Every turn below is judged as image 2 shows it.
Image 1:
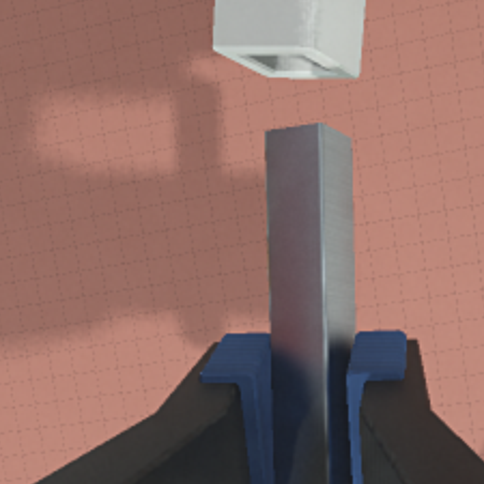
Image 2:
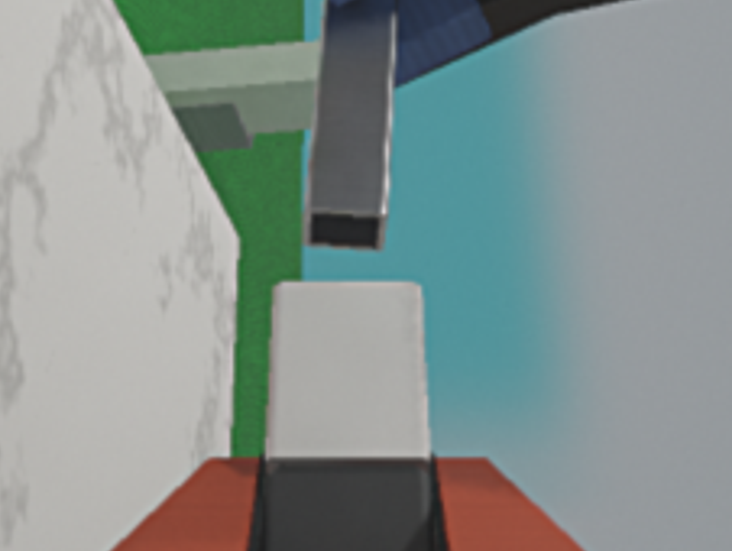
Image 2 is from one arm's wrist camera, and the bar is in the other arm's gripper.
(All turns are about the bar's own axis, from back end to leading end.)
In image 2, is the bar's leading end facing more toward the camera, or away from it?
Toward

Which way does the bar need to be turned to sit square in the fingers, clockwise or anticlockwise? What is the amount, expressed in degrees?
Anticlockwise, 23°

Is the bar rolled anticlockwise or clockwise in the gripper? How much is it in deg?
Clockwise, 23°
